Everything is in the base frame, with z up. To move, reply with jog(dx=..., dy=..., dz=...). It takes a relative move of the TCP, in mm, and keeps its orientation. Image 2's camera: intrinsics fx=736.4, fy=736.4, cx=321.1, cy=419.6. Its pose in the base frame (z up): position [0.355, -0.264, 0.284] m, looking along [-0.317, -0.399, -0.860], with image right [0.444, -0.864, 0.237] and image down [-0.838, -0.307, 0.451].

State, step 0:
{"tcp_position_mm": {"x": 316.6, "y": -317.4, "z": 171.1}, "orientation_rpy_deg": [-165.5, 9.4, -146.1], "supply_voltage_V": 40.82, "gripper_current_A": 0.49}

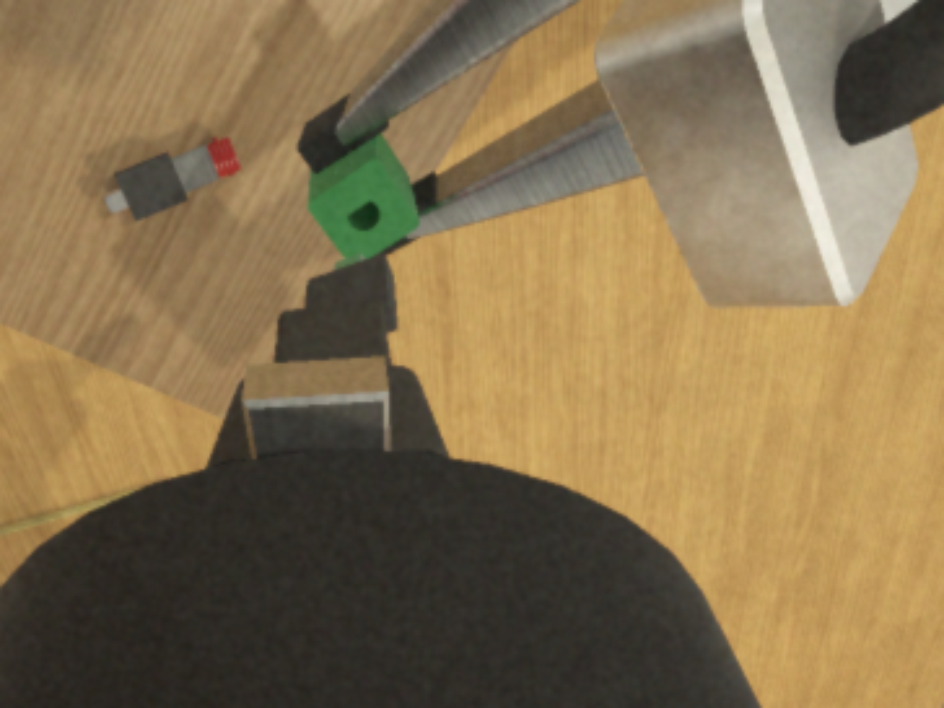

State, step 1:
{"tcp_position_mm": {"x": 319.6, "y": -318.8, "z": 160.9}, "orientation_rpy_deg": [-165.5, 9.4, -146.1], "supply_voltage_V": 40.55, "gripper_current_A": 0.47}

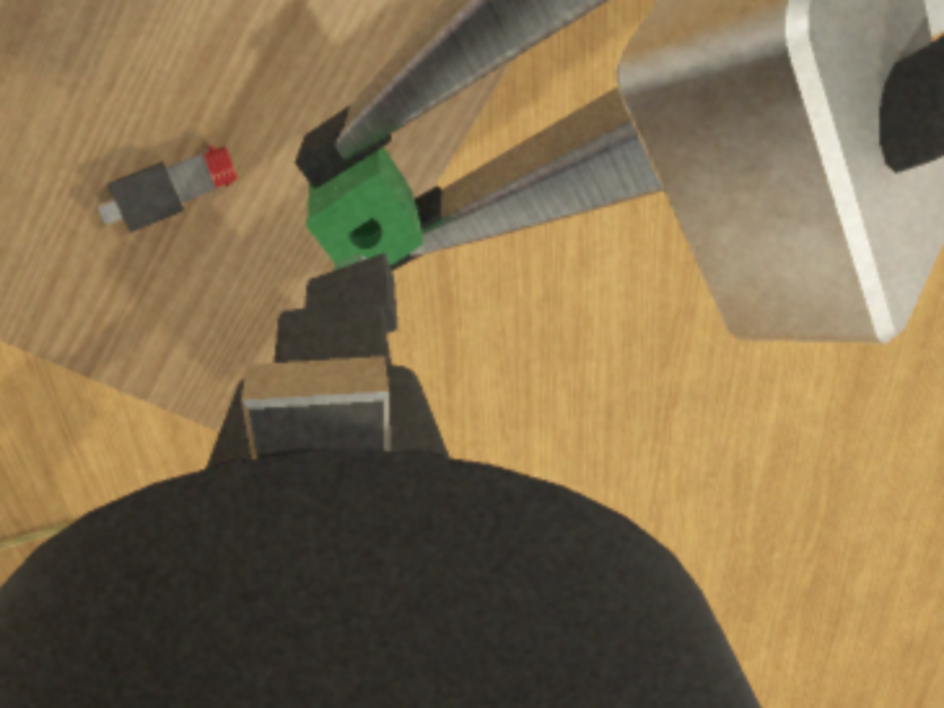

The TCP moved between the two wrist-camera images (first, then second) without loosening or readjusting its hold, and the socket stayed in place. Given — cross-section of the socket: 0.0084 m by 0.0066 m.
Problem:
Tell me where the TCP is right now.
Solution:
{"x": 319.6, "y": -318.8, "z": 160.9}
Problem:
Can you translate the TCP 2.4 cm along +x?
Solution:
jog(dx=24.0, dy=0.0, dz=0.0)
